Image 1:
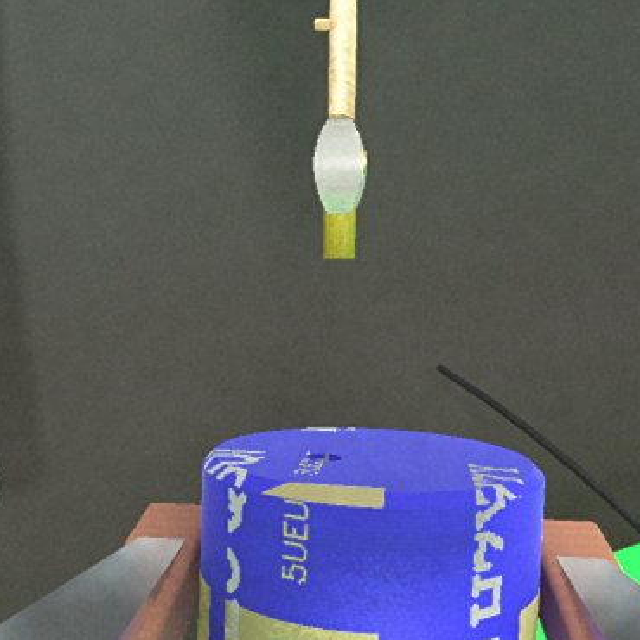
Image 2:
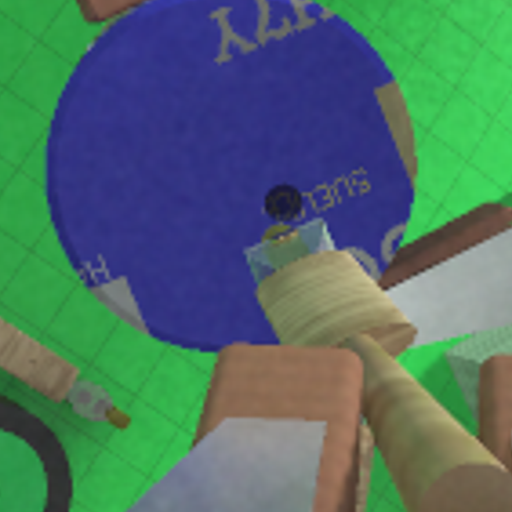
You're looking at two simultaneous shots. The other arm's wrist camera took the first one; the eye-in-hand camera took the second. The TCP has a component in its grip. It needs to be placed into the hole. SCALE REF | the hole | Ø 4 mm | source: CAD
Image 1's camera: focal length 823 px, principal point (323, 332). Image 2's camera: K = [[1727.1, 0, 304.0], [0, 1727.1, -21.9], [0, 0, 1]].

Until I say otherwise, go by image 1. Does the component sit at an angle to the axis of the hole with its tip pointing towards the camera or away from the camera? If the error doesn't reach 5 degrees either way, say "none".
none

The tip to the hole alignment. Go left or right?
Left

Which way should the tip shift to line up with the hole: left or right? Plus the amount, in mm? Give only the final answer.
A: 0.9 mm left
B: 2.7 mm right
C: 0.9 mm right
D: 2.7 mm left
A

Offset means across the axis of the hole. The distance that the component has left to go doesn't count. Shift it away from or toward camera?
Toward
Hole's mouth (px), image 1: (324, 457)
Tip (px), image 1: (339, 258)
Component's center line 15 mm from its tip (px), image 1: (341, 125)
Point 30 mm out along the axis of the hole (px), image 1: (334, 192)
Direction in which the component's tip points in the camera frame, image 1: [-0.01, 1.00, 0.09]
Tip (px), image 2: (280, 242)
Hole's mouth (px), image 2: (283, 203)
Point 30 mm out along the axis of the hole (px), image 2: (308, 256)
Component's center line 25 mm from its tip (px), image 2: (319, 298)
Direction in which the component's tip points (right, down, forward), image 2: [-0.14, -0.02, 0.99]
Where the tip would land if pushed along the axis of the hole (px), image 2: (264, 204)
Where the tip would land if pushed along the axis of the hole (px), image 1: (332, 454)
